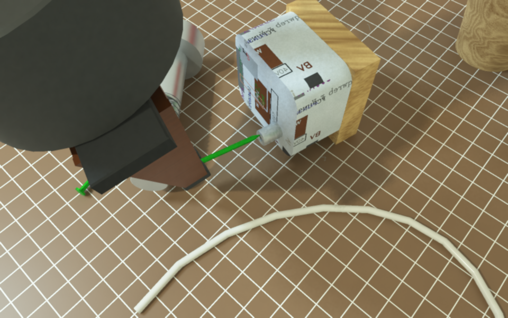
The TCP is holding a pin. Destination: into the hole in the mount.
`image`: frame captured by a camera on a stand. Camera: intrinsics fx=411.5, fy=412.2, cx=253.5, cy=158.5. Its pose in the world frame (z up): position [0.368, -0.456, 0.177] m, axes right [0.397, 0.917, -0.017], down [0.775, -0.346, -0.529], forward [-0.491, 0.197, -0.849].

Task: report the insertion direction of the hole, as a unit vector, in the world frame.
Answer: [-0.14, 0.99, 0.00]
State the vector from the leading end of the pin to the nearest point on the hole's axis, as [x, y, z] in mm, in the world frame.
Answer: [-0.2, 0.0, -3.8]
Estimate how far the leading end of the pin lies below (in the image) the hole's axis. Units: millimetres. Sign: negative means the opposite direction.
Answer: -2
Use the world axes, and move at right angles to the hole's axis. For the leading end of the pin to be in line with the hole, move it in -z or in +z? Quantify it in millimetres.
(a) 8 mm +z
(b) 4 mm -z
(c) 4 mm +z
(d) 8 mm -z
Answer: b
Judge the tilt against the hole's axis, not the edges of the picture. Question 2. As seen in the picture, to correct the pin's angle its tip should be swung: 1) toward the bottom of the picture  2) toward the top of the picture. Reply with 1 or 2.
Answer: 2
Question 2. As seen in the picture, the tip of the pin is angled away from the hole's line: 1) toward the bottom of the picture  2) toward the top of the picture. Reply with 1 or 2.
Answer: 1
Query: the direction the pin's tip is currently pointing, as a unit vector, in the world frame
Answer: [-0.10, 0.99, -0.02]
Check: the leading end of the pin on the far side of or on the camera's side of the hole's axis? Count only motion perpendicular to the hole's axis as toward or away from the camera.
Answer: camera's side
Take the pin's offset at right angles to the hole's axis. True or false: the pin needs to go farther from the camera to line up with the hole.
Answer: True
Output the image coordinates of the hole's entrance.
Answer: (260, 138)
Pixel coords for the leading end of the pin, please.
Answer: (260, 134)
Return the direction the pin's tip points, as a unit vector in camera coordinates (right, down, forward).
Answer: [0.87, -0.41, 0.26]
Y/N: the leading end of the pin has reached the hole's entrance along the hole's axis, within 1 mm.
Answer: yes
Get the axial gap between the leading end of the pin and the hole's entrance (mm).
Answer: 0 mm
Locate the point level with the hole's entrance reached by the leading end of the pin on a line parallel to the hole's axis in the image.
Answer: (260, 134)
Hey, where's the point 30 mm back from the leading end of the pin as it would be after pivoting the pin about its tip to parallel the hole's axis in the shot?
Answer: (210, 160)
